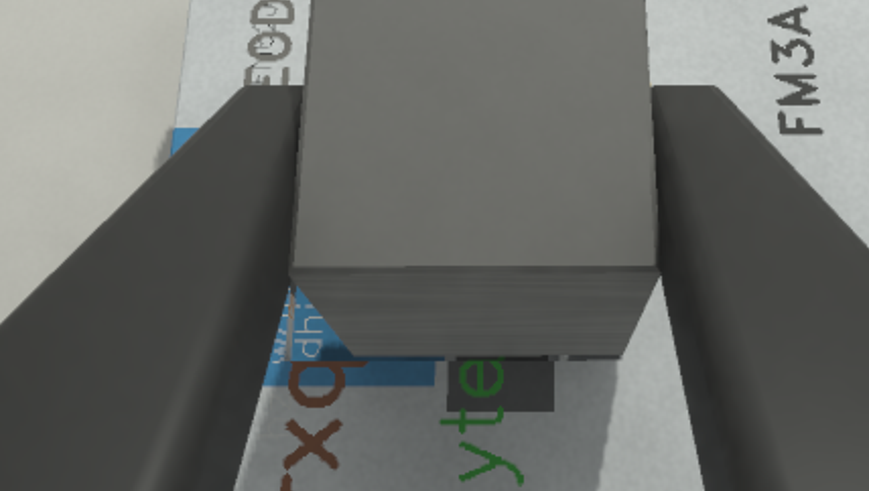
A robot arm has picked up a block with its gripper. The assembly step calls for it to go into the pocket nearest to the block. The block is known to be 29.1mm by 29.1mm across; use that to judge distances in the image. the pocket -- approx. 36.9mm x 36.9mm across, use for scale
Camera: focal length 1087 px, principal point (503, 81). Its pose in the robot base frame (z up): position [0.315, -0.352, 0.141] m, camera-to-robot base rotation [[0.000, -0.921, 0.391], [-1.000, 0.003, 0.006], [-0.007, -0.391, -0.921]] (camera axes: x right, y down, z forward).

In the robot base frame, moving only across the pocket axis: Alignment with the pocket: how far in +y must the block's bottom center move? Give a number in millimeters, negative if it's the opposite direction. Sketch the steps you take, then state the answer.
Move right ≈ -3.4 mm, along [0.12, -0.99, 0.00]
Move away from the camera ≈ 4.0 mm, along [0.99, 0.12, 0.00]
y: -3.4 × -0.99 + 4.0 × 0.12 = 3.8 mm
Answer: +3.8
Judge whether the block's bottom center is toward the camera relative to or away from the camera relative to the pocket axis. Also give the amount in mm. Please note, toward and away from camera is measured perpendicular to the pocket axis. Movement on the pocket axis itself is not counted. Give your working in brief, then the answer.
Bottom at (488, 226), pocket at (456, 198)
Gap along the axis ≈ 0.6 mm
Pushed straight in, it lands at (489, 228)
Its miss has a component of 33.8 px toward the camera
Scale that way ≈ 8.38 px/mm
Offset = 33.8 / 8.38 = 4.0 mm
Answer: Toward, 4.0 mm
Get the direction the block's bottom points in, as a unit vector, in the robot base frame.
[-0.02, -0.01, -1.00]
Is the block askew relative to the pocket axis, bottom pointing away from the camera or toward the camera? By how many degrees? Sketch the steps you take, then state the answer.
Bottom at (488, 226)
30 mm back along its center line: (479, 130)
If it were straight, that would be at (482, 136)
The difference has a component of 6.3 px away from the camera
At about 10.56 px/mm, that's 6.3 / 10.56 = 0.6 mm
Its top leans asin(0.6 / 30) = 1° that way, so its bottom points toward the camera
Answer: Toward, 1°
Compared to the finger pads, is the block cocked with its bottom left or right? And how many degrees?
Right, 1°
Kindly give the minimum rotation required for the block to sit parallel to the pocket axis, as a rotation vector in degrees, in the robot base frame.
[1, -1, 0]
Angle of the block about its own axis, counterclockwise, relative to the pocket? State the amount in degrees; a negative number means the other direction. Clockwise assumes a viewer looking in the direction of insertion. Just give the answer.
0
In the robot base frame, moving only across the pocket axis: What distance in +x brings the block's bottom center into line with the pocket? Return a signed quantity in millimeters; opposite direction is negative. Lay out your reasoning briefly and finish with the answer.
Move right ≈ -3.4 mm, along [0.12, -0.99, 0.00]
Move away from the camera ≈ 4.0 mm, along [0.99, 0.12, 0.00]
x: -3.4 × 0.12 + 4.0 × 0.99 = 3.6 mm
Answer: +3.6
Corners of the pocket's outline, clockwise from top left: (308, 53), (609, 52), (622, 360), (284, 360)
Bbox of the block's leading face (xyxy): [359, 112, 617, 352]
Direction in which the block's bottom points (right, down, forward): [0.02, 0.41, 0.91]
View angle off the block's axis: 17°
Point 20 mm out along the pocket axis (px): (446, 139)
